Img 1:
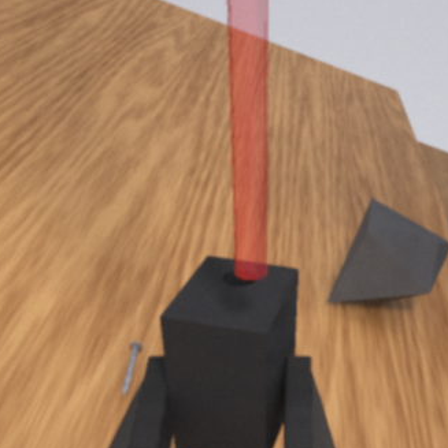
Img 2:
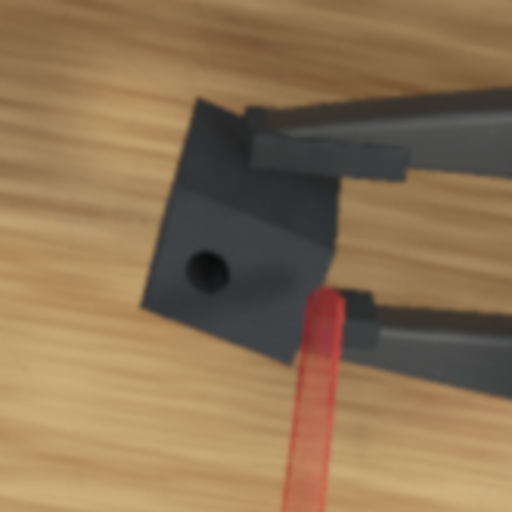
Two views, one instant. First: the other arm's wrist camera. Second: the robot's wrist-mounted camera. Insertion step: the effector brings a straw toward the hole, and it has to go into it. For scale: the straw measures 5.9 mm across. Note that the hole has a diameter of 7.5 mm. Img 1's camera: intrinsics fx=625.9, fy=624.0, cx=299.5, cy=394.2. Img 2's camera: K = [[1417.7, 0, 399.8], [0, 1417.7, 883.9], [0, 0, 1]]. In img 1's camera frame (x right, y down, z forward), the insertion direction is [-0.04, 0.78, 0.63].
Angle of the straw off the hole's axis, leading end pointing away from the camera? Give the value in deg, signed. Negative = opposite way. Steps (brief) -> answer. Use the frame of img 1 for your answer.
Leading end at [251, 272]
30 mm back along its center line: [249, 98]
If it were straight, that would be at [249, 98]
The difference has a component of 0.8 px away from the camera
At about 1.66 px/mm, that's 0.8 / 1.66 = 0.5 mm
Its rear end leans asin(0.5 / 30) = 1° that way, so its leading end points towards the camera
Answer: -1
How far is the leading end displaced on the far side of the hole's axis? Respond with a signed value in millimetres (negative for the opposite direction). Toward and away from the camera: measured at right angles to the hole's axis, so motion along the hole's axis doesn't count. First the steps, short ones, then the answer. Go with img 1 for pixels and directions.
Img 1: leading end at [251, 272], hole at [239, 278]
Img 2: leading end at [325, 304], hole at [207, 272]
Let g be the gap along the axis, d the offset away from img 1's camera, and s the offset to the right in img 1
s ≈ 2.3 mm
In img 1 it looks 1.0 mm out along the axis: 0.88 g + 0.47 d = 1.0
In img 2 it looks 19.4 mm across the axis (right is positive): -0.98 d - 0.19 s = 19.4
Solving: g = 11.9 mm, d = -20.2 mm
Answer: -20.2
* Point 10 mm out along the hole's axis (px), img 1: [238, 235]
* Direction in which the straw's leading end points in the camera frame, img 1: [-0.04, 0.79, 0.61]
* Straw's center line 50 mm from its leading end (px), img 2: [306, 475]
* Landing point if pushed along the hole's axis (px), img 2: [327, 270]
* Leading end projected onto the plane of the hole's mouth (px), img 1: [251, 327]
